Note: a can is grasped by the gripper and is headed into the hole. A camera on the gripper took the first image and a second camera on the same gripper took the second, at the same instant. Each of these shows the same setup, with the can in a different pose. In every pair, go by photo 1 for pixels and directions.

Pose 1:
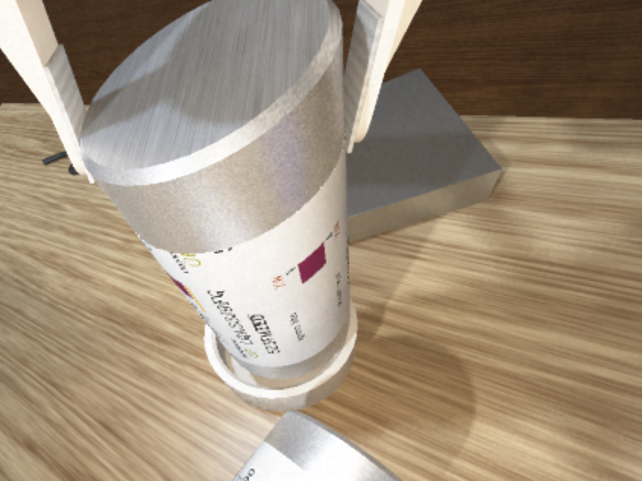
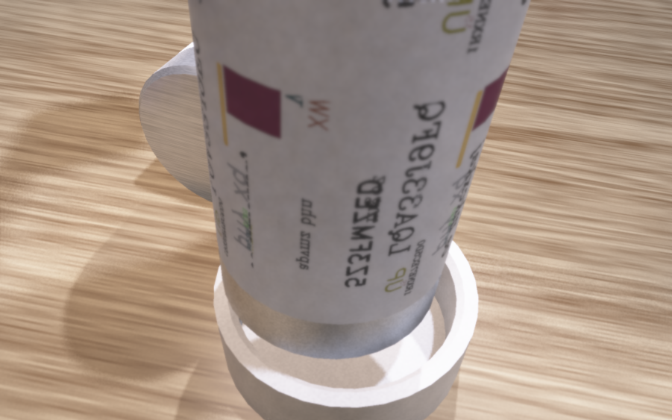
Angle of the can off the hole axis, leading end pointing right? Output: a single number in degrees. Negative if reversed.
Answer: 2.8

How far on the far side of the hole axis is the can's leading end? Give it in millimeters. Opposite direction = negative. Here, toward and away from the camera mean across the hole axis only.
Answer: -2.7

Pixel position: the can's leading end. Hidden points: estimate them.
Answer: x=283, y=322

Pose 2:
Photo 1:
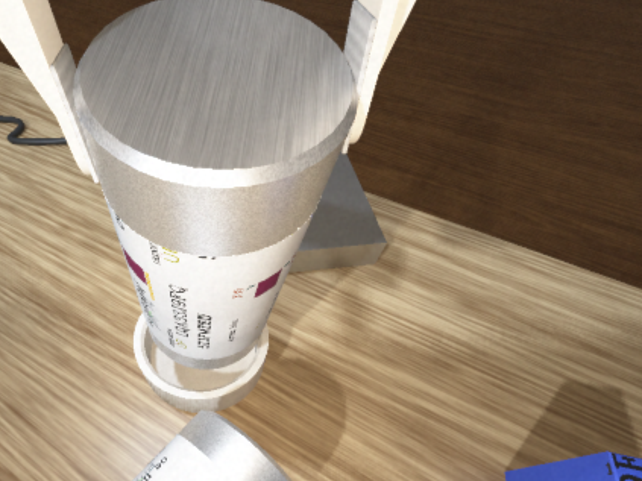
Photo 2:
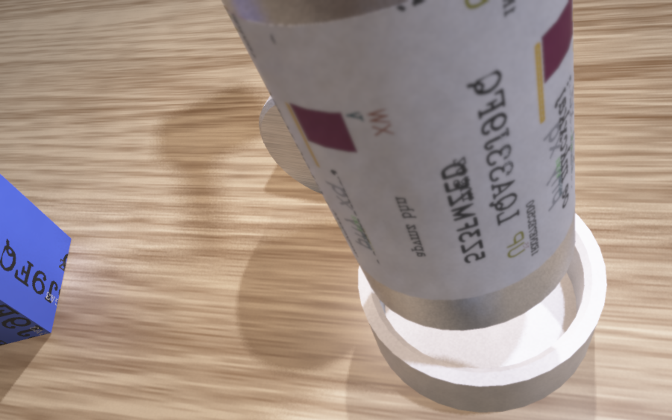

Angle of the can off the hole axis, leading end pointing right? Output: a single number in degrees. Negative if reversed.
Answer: -3.4

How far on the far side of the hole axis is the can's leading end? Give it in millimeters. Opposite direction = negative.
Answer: 0.1

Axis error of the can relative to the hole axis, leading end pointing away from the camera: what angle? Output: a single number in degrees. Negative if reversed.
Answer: 7.0

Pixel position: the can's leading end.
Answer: x=205, y=315

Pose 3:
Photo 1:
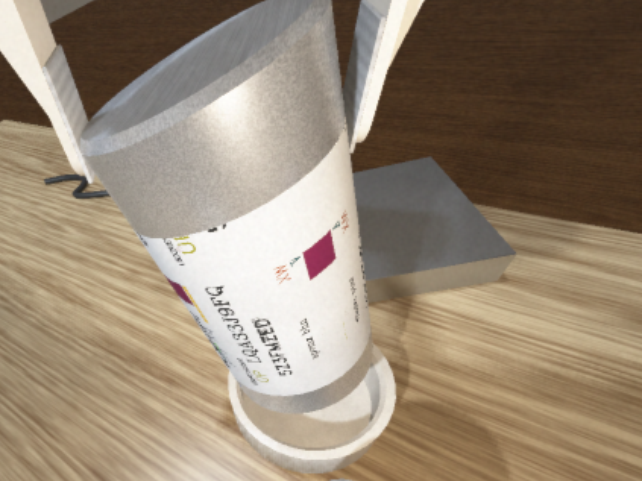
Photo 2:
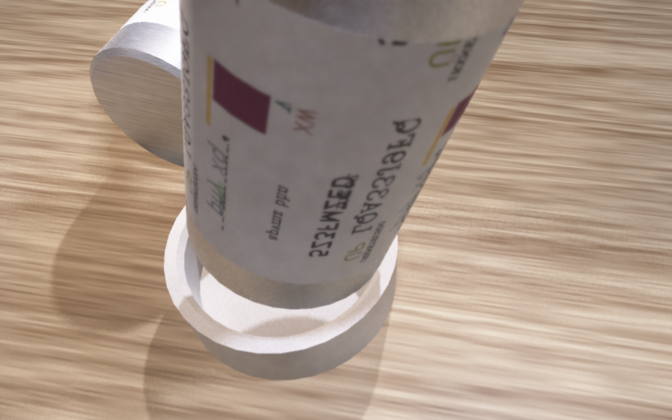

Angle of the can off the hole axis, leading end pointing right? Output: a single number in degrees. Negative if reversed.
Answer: 15.7

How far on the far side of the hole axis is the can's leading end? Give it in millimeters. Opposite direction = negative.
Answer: 3.5

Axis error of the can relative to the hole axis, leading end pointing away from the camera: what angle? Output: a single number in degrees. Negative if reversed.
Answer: -2.2

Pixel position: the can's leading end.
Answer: x=299, y=355

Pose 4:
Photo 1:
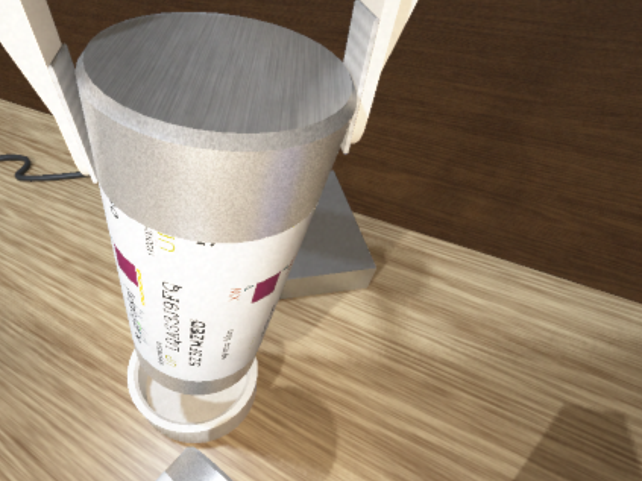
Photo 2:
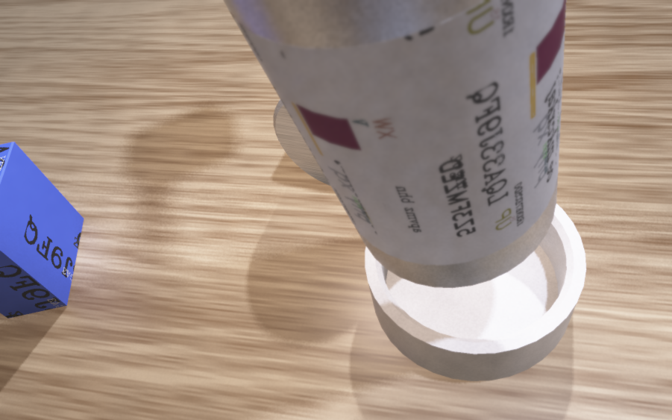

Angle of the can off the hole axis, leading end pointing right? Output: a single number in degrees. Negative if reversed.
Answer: -10.0

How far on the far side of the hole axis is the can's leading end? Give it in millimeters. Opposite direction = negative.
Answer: -3.1

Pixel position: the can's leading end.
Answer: x=196, y=340

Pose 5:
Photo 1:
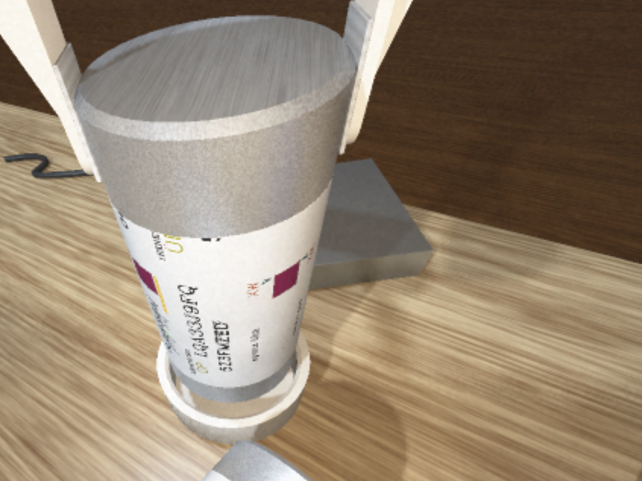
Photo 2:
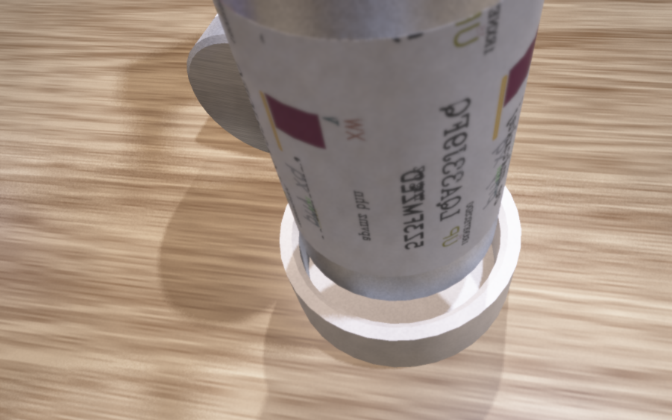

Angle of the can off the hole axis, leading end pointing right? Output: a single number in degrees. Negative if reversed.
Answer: 0.0

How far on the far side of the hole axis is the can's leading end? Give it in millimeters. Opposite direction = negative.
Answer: 0.0

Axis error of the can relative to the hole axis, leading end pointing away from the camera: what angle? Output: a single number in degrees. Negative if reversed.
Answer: 0.0

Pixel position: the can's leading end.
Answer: x=231, y=347

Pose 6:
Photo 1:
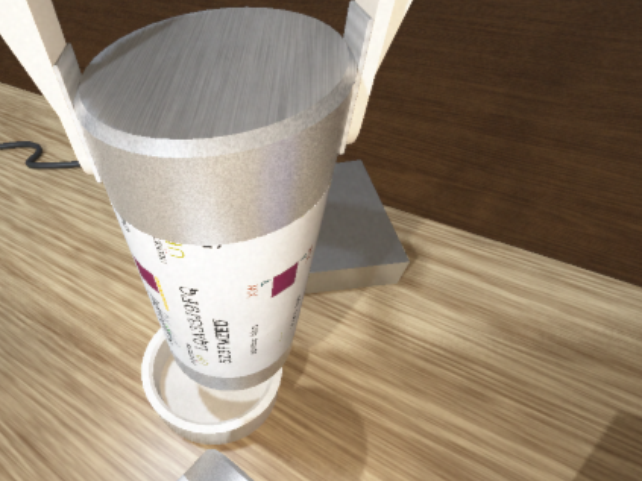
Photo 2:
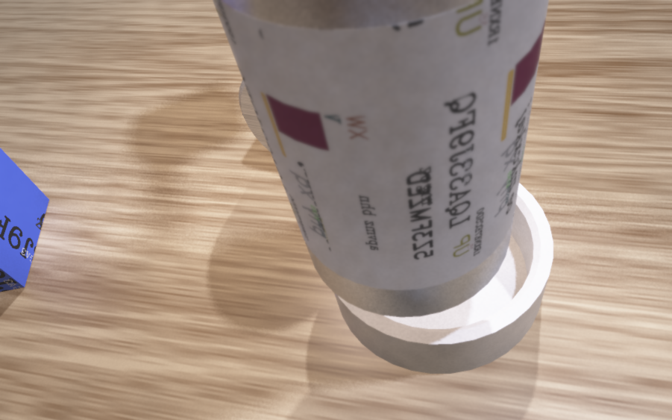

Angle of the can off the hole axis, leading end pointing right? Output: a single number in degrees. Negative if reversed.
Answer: 0.0

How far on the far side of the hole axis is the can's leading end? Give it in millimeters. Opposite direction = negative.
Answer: 3.8

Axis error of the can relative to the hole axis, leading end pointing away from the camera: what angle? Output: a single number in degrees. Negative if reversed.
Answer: 0.0

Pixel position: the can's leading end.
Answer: x=230, y=336
